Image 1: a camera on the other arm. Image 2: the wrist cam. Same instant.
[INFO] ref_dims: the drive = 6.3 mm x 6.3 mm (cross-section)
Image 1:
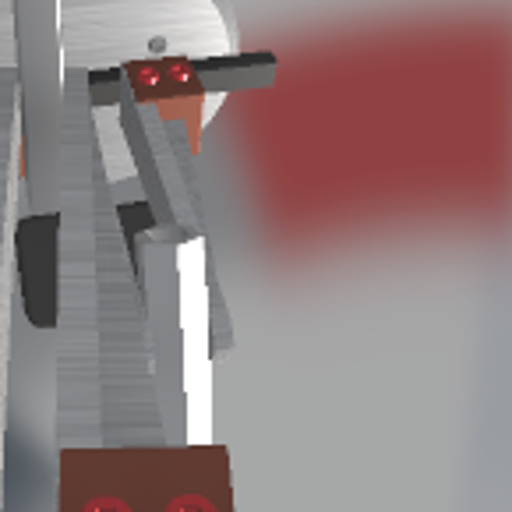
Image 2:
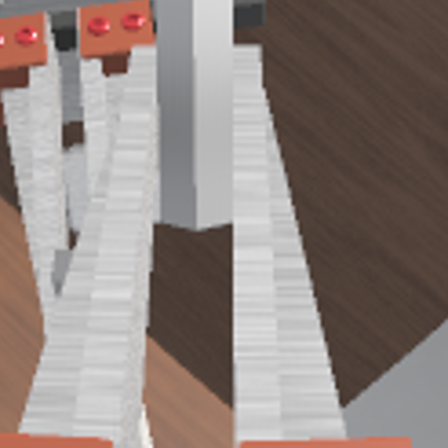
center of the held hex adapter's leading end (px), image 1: (168, 234)
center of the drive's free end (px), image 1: (46, 200)
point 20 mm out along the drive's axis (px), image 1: (50, 273)
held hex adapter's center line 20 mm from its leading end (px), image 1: (174, 331)
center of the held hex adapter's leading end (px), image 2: (198, 215)
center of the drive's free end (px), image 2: (71, 264)
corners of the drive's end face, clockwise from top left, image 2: (55, 249), (91, 250), (87, 280), (50, 279)
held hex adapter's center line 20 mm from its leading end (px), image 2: (196, 93)
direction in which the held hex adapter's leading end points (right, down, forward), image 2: [0.00, 0.96, 0.26]
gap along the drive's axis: 10.3 mm
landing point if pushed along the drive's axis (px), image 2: (200, 253)
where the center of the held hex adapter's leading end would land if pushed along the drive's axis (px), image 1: (171, 194)
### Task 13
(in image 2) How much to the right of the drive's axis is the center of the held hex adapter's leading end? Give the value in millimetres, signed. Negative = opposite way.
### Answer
22.0
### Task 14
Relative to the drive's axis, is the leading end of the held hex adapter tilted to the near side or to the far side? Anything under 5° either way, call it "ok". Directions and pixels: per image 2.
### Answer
near side
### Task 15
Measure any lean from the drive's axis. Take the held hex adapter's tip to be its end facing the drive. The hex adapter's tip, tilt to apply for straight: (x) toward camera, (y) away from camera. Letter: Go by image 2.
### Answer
y
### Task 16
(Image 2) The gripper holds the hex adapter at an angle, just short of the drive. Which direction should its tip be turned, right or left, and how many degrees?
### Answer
Right, 6 degrees
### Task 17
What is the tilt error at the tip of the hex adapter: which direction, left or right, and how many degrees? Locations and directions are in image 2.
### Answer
Left, 6°
